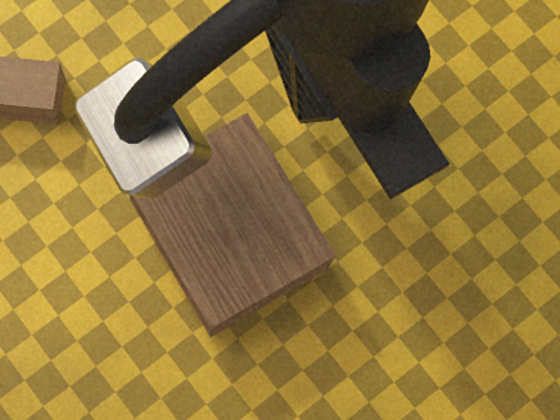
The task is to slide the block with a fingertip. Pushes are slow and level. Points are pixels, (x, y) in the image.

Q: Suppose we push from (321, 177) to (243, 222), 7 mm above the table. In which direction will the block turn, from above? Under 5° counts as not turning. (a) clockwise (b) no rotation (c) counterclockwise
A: b
